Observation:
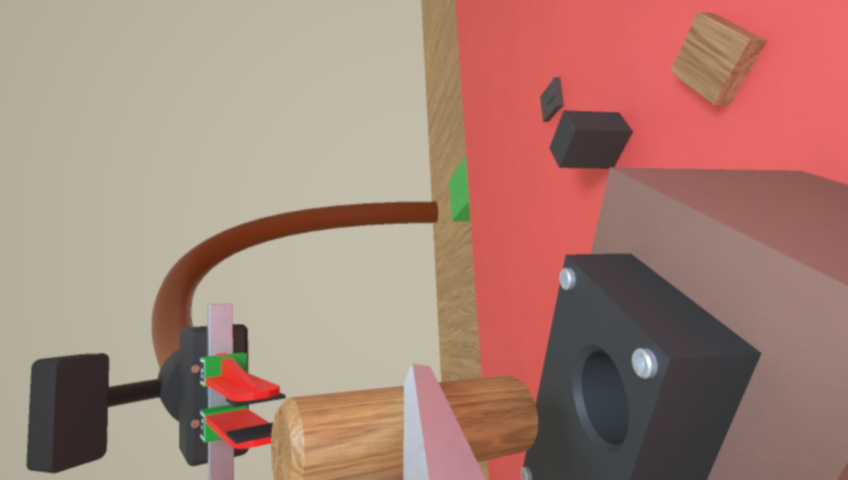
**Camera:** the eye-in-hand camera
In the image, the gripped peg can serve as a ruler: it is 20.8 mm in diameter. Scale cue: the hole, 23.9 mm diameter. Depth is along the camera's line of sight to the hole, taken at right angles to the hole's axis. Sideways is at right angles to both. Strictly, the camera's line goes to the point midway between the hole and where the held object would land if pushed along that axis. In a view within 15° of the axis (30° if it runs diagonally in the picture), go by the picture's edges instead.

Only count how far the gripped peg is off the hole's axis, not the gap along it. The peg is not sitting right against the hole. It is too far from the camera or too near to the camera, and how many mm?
Too far from the camera, by 13 mm.

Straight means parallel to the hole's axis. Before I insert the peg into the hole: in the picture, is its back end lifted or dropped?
Dropped

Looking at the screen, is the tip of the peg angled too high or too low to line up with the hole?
Too high

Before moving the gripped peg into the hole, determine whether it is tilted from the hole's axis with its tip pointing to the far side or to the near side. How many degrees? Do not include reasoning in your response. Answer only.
Far side, 21.7°

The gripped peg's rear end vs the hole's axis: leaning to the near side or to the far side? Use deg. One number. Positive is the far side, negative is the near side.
-21.7
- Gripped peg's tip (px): (516, 412)
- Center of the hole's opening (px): (597, 396)
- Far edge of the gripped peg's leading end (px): (498, 414)
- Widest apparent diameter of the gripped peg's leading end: 63 px
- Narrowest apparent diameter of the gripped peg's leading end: 38 px
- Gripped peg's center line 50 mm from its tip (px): (354, 437)
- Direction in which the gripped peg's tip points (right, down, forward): [0.85, 0.07, 0.51]
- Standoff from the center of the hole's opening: 18 mm
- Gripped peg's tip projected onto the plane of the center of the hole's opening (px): (576, 407)
